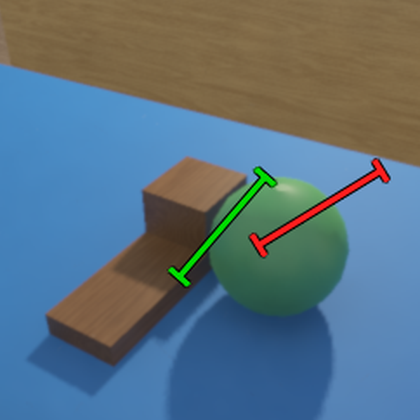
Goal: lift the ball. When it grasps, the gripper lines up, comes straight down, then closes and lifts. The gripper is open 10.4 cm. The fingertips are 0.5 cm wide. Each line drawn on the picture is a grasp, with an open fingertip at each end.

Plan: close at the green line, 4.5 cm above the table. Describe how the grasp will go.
It slips out as the fingers close.
